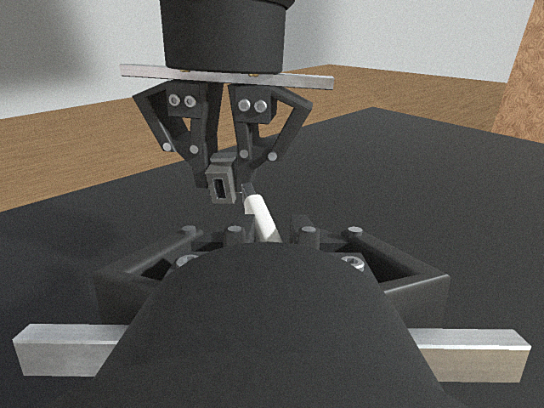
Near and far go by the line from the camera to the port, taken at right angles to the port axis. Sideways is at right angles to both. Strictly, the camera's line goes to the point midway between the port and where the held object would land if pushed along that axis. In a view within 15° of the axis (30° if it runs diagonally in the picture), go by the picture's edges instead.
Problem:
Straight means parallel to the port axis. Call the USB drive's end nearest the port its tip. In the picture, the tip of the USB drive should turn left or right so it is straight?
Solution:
right
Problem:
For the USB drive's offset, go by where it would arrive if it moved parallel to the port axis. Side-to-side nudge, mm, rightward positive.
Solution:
-13.2 mm
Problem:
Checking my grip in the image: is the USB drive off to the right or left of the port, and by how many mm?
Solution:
Right, 13.2 mm
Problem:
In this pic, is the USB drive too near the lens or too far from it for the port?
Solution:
Too near
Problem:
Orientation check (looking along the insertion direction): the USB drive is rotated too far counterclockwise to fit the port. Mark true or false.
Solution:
False
